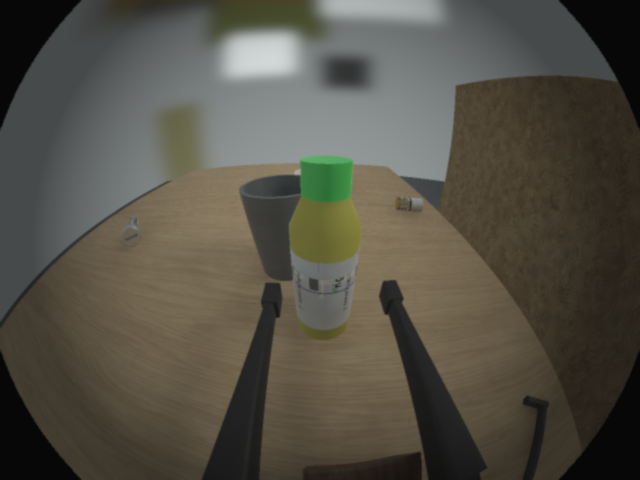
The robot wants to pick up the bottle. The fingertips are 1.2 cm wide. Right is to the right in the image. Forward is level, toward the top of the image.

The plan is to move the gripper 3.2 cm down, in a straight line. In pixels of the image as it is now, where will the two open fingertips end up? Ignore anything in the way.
(286, 321) and (371, 319)

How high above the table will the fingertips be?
2.5 cm

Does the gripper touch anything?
Yes

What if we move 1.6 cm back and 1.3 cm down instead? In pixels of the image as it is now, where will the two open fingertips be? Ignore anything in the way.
(281, 323) and (382, 320)

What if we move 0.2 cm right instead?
(284, 291) and (383, 288)

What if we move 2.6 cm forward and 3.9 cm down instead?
(291, 301) and (364, 300)
